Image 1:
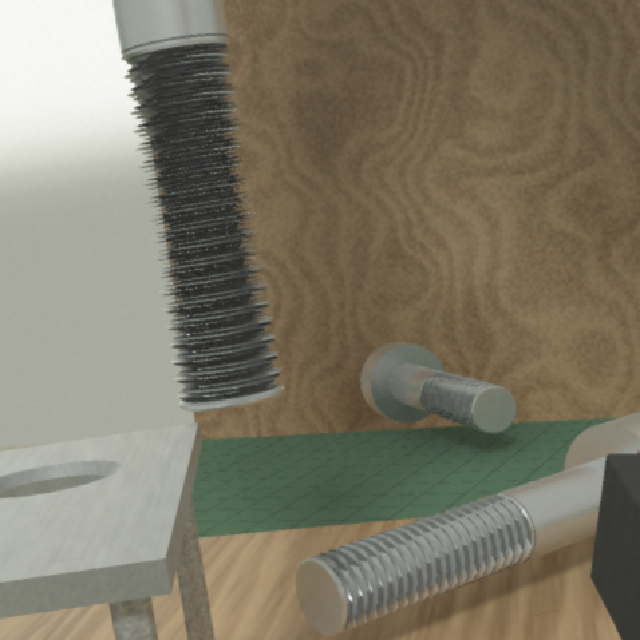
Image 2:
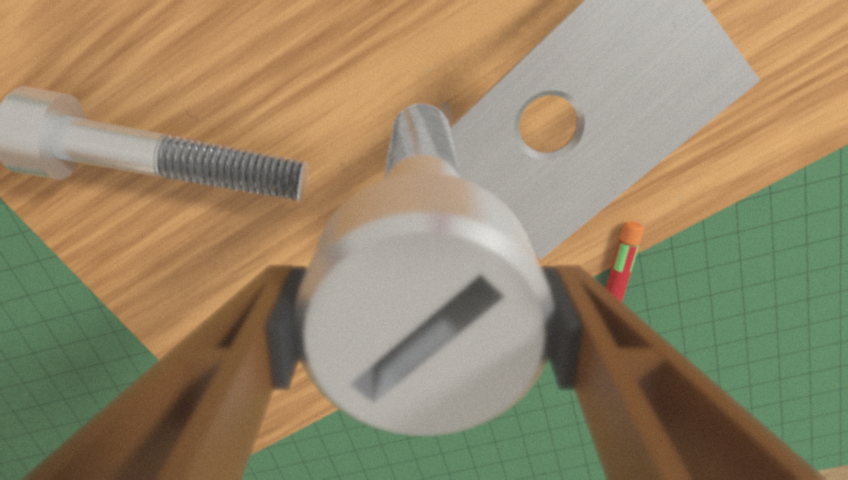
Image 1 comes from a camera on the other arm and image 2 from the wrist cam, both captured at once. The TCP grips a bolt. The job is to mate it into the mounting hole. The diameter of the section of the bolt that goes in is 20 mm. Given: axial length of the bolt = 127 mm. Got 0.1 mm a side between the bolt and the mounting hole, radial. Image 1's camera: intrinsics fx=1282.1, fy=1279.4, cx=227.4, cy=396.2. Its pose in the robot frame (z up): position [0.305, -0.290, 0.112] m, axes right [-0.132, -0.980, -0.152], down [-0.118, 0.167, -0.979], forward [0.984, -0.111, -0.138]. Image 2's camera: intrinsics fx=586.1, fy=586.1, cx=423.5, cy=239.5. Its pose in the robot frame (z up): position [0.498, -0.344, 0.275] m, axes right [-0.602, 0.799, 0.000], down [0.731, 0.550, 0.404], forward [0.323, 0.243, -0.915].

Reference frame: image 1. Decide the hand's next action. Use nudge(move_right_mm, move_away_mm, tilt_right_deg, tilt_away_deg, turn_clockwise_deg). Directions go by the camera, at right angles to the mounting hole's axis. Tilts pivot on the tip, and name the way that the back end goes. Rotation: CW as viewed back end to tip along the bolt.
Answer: nudge(-33.3, -28.8, 0, 0, 0)
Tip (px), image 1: (232, 400)
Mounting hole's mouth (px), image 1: (46, 478)
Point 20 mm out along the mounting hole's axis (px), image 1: (24, 355)
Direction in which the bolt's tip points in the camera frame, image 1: [0.16, 0.98, 0.14]
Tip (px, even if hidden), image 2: (421, 131)
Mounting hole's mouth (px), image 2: (549, 126)
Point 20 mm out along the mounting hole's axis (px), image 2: (562, 140)
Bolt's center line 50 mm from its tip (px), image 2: (422, 176)
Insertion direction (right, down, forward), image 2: [0.00, -0.40, 0.91]
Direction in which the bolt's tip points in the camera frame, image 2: [-0.01, -0.41, 0.91]
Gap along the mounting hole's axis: 3.5 mm
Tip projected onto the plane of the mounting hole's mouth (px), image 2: (421, 129)
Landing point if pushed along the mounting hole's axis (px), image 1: (234, 418)
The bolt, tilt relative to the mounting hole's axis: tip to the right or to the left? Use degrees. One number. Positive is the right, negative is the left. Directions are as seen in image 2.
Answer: 0
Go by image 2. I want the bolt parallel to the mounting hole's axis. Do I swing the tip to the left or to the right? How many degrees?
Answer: 0 degrees
